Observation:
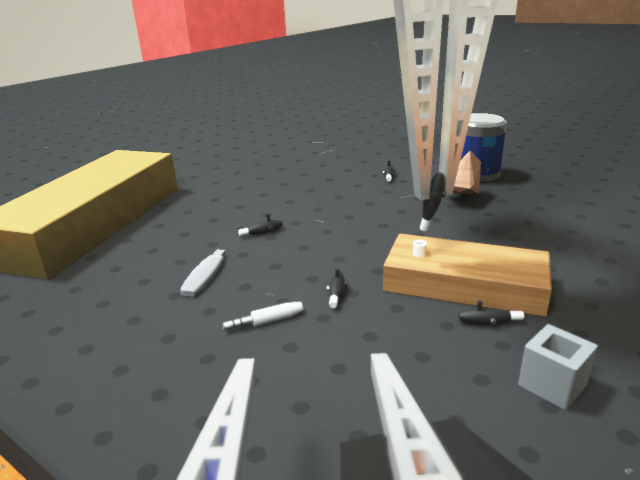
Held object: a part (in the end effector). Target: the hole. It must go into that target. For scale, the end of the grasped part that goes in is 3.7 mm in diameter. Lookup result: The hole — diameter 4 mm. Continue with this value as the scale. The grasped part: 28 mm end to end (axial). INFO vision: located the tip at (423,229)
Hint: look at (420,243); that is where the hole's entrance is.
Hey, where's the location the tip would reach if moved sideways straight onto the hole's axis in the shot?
(421,220)
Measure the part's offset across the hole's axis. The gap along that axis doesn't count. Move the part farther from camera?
Yes
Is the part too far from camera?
No
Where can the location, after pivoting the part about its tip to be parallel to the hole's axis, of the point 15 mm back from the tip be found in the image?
(425,200)
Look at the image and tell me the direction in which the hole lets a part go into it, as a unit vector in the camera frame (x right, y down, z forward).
[0.04, 0.89, 0.46]
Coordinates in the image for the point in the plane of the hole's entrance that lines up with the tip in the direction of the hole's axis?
(422,253)
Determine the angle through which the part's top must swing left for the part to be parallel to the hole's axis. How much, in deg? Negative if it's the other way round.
12.1
